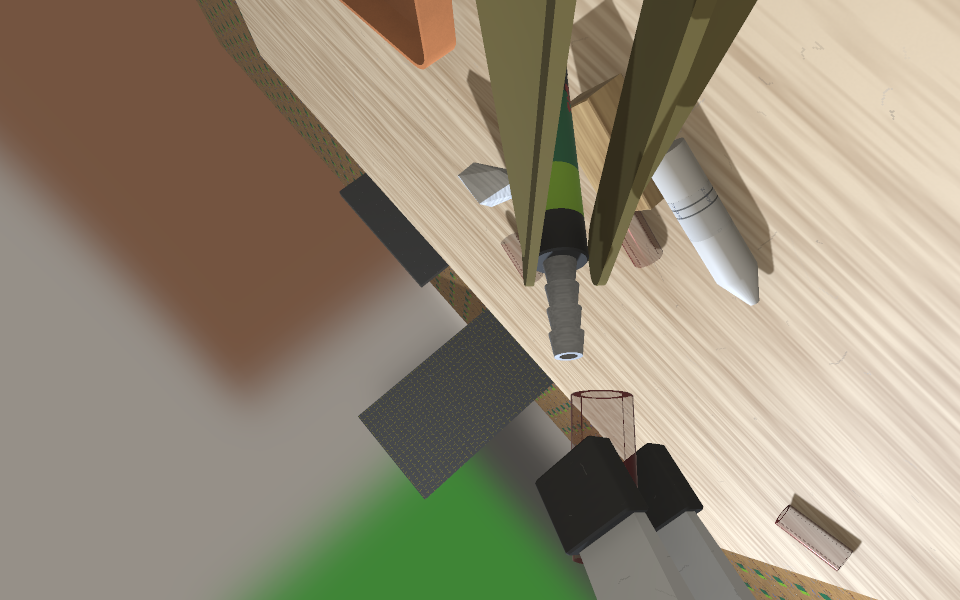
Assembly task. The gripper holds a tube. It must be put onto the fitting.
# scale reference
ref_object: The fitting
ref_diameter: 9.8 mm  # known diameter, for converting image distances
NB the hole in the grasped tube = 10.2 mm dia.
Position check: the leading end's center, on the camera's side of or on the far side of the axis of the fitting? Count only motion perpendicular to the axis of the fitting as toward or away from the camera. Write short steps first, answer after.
Leading end at (601, 394), fitting at (568, 356)
Gap along the axis ≈ 12.0 mm
Pushed straight on, it lands at (596, 348)
Its miss has a component of 5.9 px towards the camera
Scale that way ≈ 1.08 px/mm
Offset = 5.9 / 1.08 = 5.5 mm
Final answer: camera's side
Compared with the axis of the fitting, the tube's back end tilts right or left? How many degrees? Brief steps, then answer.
Leading end at (601, 394)
10 mm back along its center line: (602, 436)
If it were straight, that would be at (606, 435)
The difference has a component of 3.5 px left
At about 4.23 px/mm, that's 3.5 / 4.23 = 0.8 mm
Its back end leans asin(0.8 / 10) = 5° that way, so its leading end points right
Final answer: left, 5 deg
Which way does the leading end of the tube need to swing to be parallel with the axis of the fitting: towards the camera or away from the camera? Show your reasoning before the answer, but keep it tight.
Leading end at (601, 394)
10 mm back along its center line: (602, 436)
If it were straight, that would be at (606, 435)
The difference has a component of 0.3 px away from the camera
At about 0.58 px/mm, that's 0.3 / 0.58 = 0.5 mm
Its back end leans asin(0.5 / 10) = 3° that way, so its leading end points towards the camera
Final answer: away
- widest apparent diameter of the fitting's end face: 29 px
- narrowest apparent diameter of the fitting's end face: 8 px
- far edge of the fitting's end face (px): (569, 360)
